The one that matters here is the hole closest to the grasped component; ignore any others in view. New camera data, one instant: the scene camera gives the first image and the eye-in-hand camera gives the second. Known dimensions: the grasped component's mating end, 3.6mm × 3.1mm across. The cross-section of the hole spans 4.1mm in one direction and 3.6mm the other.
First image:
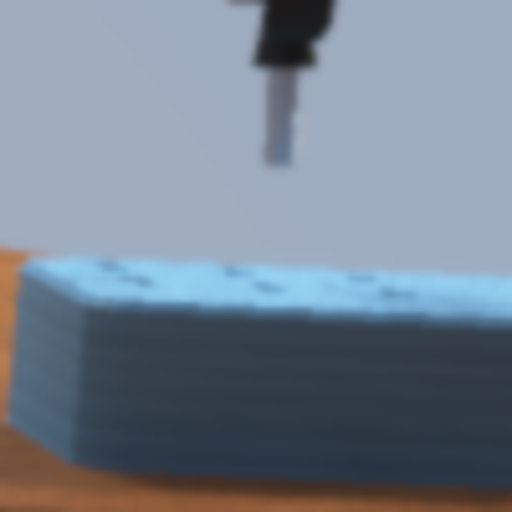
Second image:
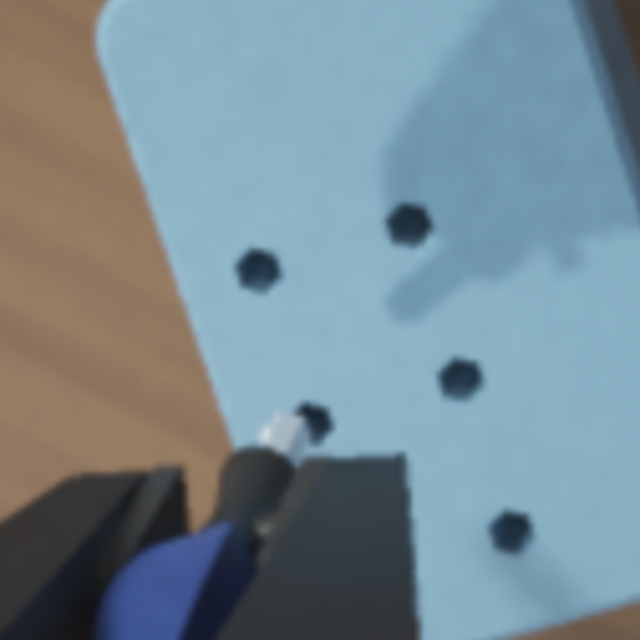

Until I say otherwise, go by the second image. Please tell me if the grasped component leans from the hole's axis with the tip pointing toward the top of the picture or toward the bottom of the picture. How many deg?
3 deg up
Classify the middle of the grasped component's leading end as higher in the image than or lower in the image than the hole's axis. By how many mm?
3.6 mm higher
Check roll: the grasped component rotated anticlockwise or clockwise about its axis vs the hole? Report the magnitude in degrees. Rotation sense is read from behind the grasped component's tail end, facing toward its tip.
Can't tell exactly from this view: probably between 7 deg clockwise and 21 deg anticlockwise. I'd look again from closer, or from another side.
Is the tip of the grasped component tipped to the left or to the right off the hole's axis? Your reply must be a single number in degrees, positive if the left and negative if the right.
2
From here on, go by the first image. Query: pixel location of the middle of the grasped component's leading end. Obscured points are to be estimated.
(280,164)
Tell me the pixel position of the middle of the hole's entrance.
(236,271)
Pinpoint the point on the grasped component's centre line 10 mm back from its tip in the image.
(284,68)
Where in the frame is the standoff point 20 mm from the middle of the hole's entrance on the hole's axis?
(253,80)
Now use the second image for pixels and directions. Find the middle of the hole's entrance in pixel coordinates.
(311,424)
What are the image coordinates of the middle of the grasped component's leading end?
(288,432)
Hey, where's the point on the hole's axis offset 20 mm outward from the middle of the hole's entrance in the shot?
(250,521)
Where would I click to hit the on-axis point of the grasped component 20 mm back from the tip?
(232,550)
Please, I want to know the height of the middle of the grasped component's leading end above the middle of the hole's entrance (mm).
11.6
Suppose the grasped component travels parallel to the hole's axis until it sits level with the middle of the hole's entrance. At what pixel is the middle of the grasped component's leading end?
(321,382)
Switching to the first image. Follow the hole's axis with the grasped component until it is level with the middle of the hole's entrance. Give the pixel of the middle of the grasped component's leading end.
(270,275)
